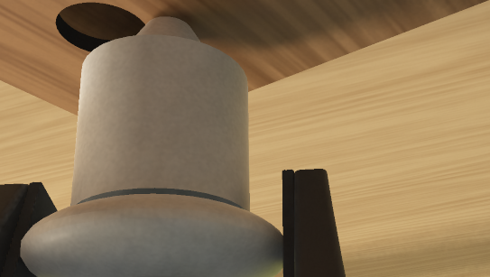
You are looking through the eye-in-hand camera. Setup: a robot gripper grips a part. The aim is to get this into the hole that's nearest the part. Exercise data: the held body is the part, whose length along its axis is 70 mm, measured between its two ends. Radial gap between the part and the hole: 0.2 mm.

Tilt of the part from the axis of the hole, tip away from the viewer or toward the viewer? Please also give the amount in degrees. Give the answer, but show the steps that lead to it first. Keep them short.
If it were straight, the part would be seen about 55° from end-on
It's seen about 55° from end-on
Its tail end leans 55 - 55 = 0°
So: 0°
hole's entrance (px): [103, 30]
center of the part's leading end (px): [169, 30]
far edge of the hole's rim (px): [104, 54]
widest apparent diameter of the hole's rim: 95 px
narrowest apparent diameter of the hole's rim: 50 px
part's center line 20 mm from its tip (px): [166, 130]
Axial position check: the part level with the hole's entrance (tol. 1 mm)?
yes
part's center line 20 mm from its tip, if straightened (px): [166, 130]
